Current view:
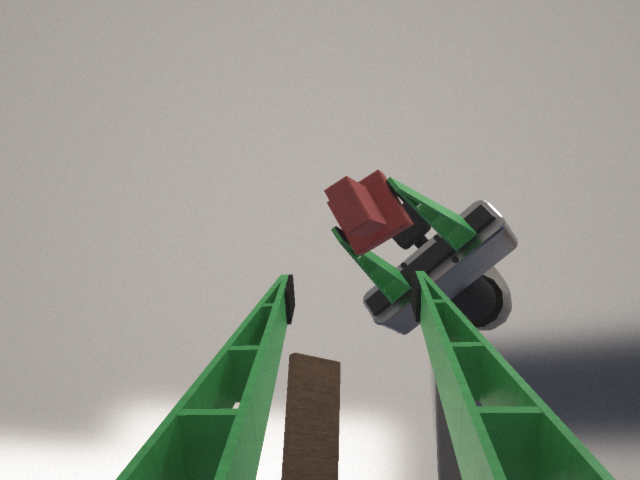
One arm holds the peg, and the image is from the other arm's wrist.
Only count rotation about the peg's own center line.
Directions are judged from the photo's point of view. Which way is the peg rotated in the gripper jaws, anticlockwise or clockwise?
Clockwise
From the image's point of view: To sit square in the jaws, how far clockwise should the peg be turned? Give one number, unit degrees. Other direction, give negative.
-10
